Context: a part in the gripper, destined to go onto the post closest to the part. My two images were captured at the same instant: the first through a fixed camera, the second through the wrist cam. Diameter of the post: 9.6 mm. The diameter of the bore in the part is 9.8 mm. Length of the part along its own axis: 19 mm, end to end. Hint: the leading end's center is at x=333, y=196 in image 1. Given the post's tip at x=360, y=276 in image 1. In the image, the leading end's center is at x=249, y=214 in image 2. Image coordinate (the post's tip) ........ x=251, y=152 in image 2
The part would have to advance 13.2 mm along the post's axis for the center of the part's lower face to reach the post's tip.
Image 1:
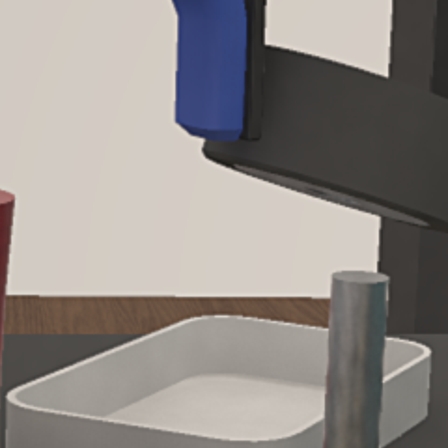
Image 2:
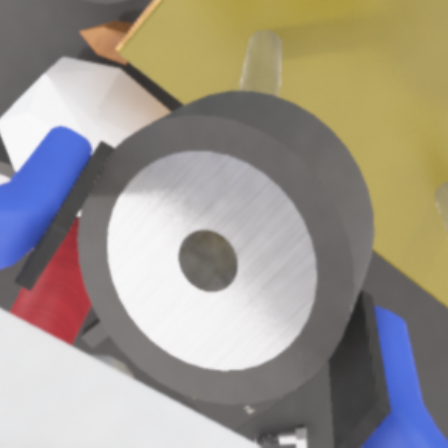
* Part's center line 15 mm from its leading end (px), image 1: x=359, y=110
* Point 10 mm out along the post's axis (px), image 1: x=363, y=218
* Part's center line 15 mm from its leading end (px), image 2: x=217, y=249
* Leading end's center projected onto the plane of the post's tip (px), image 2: x=253, y=177
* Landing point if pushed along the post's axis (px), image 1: x=329, y=273

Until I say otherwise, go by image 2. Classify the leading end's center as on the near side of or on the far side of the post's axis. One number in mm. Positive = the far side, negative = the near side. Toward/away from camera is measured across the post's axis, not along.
5

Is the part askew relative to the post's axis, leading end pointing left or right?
Right

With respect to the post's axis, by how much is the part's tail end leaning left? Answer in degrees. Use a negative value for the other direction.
17

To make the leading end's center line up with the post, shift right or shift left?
Left

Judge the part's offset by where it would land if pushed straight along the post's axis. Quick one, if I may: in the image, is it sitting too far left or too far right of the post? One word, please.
right

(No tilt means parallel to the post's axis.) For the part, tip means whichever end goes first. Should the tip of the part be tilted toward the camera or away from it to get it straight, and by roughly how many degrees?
Toward the camera, 8°

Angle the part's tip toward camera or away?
toward

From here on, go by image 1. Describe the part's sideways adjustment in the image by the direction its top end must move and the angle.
Left, 14°

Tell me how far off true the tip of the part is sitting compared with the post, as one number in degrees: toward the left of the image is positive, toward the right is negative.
14°

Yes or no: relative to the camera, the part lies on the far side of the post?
Yes

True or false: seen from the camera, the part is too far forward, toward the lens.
False
